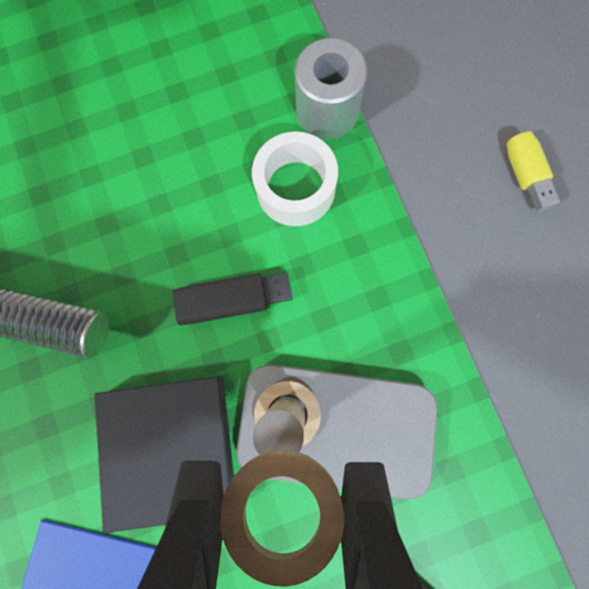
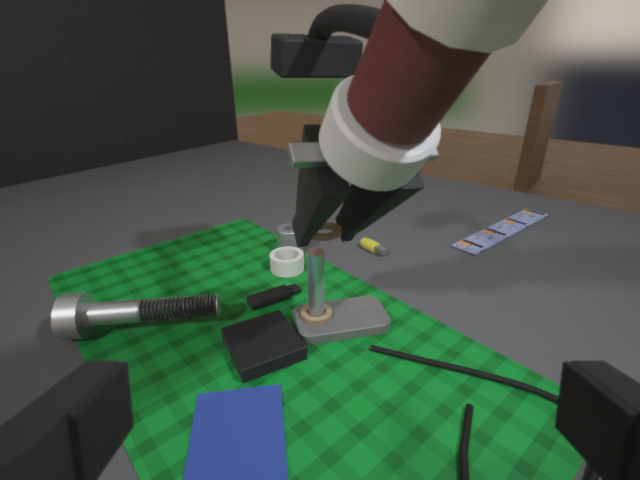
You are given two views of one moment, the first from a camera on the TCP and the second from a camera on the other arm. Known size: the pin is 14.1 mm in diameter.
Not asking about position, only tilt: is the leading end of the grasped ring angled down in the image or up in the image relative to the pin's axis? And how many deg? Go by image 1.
2.3 deg down
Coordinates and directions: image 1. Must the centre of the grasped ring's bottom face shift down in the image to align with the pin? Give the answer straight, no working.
No
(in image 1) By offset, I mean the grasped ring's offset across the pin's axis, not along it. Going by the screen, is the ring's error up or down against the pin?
The error is down on the screen.
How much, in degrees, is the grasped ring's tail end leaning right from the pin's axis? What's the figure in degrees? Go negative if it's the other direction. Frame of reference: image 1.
-1.5
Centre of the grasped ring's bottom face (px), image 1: (282, 512)
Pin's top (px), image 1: (278, 436)
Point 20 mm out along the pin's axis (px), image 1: (272, 449)
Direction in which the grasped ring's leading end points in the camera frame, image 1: [0.05, 0.21, 0.98]
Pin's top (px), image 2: (315, 251)
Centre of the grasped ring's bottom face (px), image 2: (324, 233)
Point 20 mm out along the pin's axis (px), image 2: (315, 228)
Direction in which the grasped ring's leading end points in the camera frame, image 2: [0.05, 0.92, 0.40]
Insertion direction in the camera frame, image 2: [0.01, 0.91, 0.42]
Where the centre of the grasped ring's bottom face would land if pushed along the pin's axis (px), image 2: (324, 258)
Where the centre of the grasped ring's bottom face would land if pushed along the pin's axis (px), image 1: (286, 487)
